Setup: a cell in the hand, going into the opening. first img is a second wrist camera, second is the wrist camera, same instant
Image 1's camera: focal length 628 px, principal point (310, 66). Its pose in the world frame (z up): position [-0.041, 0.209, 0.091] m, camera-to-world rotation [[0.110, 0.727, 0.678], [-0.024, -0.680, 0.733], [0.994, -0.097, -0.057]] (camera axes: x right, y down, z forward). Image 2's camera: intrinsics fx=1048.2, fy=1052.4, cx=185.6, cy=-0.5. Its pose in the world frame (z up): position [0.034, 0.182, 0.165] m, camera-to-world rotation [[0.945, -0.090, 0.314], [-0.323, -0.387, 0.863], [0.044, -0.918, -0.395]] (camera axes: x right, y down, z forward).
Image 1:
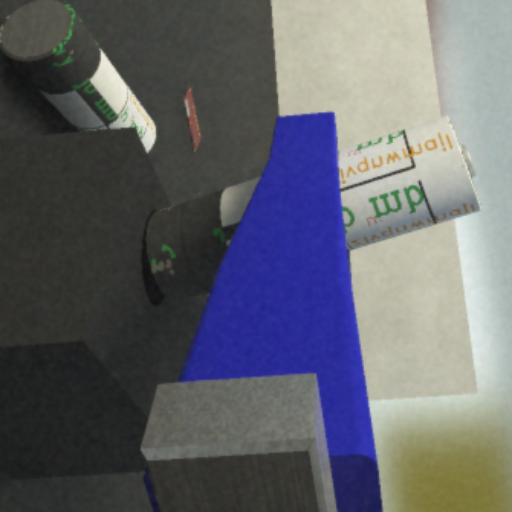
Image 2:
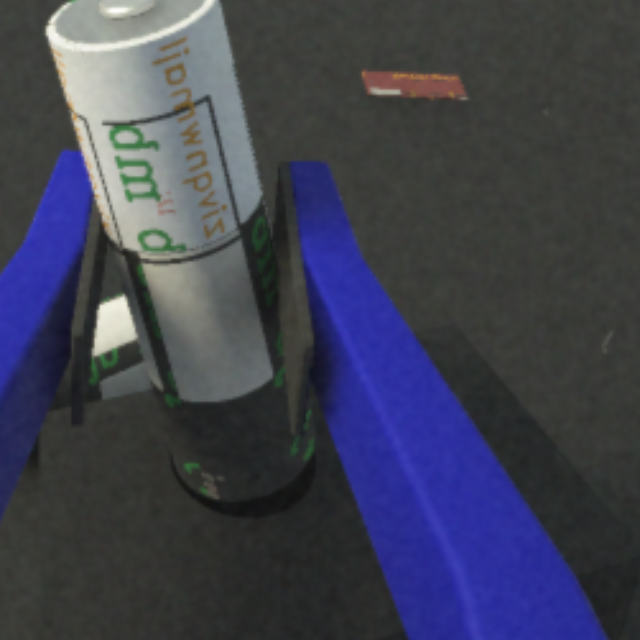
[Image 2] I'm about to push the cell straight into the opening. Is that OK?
Not yet. Tilt the cell's back end 15° to the right, pivoting on its tip. Then guide it straight in.
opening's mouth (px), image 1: (157, 256)
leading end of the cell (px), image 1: (168, 255)
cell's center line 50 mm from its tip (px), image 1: (375, 190)
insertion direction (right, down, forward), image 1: [-0.99, 0.10, 0.06]
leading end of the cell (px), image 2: (244, 442)
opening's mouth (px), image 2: (242, 455)
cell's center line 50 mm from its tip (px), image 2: (168, 148)
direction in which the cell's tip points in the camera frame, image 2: [0.21, 0.90, 0.38]
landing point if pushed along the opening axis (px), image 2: (243, 455)
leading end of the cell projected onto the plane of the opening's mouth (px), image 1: (157, 256)
